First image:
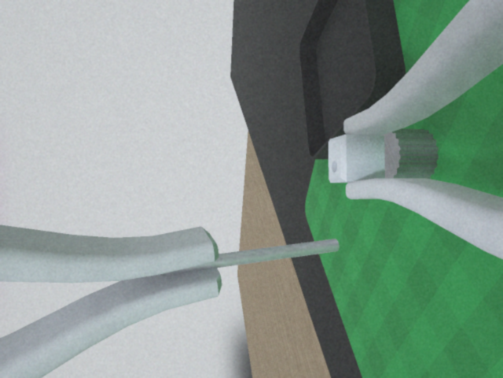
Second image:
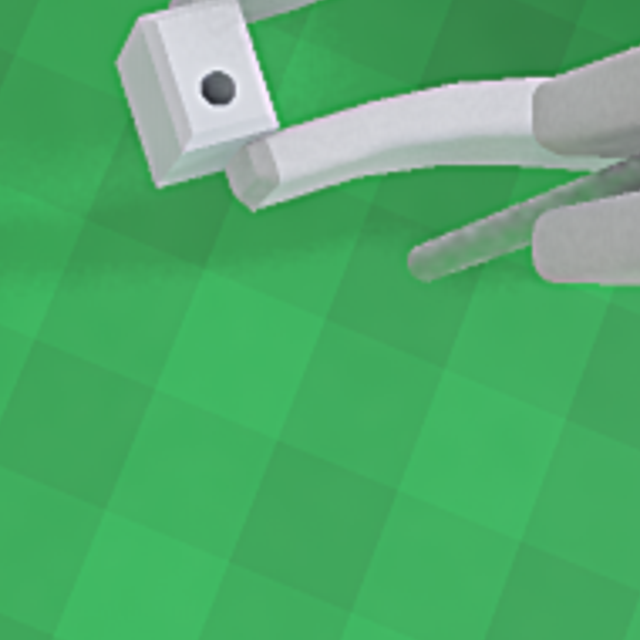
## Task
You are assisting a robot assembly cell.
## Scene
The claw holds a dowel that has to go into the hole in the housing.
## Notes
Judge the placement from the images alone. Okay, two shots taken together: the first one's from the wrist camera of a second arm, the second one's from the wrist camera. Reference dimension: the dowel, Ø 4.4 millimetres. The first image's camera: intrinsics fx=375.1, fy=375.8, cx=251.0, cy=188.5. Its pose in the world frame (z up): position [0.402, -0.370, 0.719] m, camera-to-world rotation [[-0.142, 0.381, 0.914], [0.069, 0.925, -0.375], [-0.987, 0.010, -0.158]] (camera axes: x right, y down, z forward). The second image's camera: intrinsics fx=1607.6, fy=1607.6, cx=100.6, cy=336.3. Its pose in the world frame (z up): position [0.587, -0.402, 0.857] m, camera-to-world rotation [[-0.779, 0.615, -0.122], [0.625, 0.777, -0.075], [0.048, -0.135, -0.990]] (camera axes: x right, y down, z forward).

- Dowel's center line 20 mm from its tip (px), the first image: (283, 251)
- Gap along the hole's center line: 8.1 mm
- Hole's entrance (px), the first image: (334, 166)
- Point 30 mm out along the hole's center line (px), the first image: (263, 165)
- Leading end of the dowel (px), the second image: (425, 263)
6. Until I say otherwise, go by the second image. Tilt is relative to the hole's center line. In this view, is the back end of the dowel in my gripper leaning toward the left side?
No
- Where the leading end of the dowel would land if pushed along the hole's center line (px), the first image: (355, 243)
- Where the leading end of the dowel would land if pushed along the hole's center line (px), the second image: (402, 276)
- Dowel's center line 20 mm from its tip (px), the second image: (497, 234)
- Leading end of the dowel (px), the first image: (335, 245)
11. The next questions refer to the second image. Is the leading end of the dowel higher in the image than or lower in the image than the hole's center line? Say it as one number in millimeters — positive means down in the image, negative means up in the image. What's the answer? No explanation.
23.3
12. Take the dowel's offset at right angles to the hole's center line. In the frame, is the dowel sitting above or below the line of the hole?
Below
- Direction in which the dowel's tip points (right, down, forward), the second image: [-0.20, 0.11, 0.97]
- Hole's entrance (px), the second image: (218, 88)
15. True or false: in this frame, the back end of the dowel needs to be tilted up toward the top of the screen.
True
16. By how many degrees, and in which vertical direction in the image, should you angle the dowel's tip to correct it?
3.5° down
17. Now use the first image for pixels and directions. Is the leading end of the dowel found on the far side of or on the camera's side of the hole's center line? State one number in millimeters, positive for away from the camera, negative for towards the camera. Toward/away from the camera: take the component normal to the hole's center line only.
-14.4
